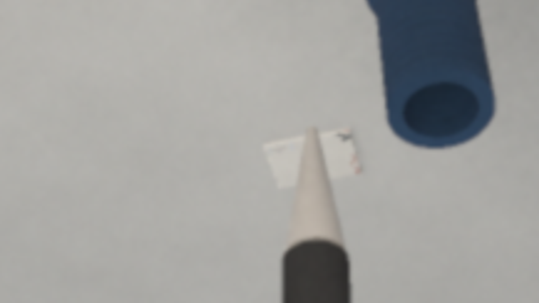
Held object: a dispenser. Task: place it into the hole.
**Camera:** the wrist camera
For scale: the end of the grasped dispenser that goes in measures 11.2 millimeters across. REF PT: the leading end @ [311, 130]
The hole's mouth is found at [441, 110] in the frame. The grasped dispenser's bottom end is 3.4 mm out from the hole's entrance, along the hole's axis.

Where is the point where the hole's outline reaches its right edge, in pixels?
[479, 106]

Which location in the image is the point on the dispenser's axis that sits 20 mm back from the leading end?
[314, 209]

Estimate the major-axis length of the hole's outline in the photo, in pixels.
77 px

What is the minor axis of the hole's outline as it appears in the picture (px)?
54 px

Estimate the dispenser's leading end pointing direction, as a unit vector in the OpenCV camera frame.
[-0.03, -0.75, 0.66]

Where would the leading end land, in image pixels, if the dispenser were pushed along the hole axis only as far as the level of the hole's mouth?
[311, 118]

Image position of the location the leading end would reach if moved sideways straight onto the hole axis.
[442, 122]
